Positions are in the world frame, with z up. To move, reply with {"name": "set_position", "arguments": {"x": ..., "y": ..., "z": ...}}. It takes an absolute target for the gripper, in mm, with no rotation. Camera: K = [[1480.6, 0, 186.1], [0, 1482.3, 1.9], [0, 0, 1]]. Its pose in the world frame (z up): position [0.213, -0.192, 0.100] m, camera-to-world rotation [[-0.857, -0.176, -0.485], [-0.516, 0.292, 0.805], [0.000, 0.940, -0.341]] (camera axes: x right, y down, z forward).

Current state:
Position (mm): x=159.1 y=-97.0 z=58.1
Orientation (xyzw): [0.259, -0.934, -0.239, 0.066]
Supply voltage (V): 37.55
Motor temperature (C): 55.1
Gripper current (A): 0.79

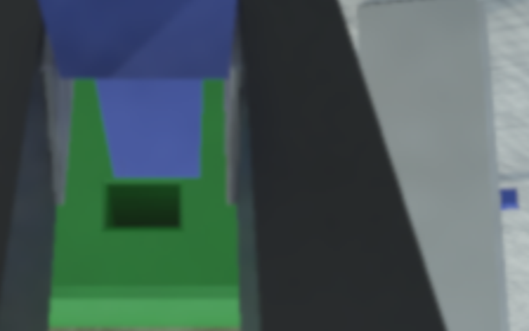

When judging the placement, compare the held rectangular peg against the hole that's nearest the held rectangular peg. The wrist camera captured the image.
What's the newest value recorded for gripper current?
0.79 A
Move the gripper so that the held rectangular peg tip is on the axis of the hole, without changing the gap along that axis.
{"name": "set_position", "arguments": {"x": 161.3, "y": -95.7, "z": 54.4}}
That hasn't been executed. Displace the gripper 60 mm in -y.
{"name": "set_position", "arguments": {"x": 159.1, "y": -157.0, "z": 58.1}}
